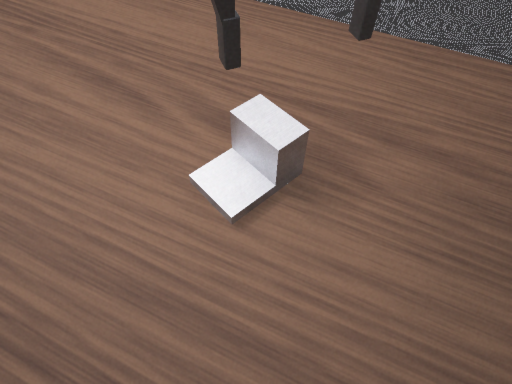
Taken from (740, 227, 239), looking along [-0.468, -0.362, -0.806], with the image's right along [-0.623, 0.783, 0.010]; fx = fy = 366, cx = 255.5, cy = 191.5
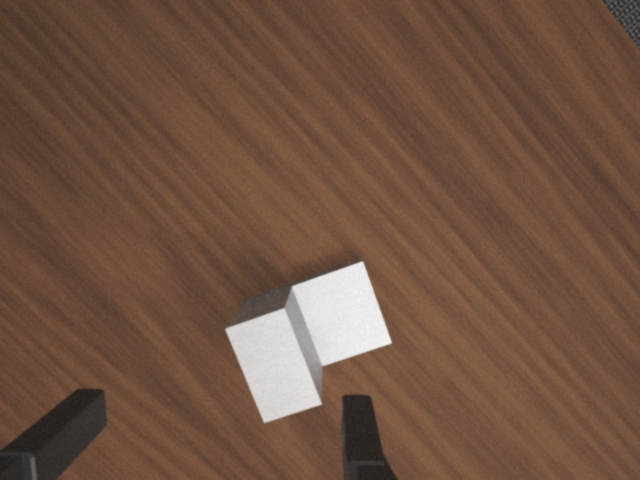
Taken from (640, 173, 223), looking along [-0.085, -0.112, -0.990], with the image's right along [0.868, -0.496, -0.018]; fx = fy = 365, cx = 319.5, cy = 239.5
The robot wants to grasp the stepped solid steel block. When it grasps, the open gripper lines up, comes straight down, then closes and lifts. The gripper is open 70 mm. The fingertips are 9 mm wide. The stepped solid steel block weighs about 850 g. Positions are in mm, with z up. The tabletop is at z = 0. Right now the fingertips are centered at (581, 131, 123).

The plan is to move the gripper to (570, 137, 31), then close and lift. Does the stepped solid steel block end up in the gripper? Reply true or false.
false

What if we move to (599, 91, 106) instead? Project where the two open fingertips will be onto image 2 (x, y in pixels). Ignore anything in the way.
(241, 448) and (440, 453)

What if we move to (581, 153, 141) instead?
(11, 378) and (299, 384)

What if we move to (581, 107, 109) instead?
(170, 441) and (374, 446)

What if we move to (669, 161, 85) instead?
(317, 175) and (507, 178)
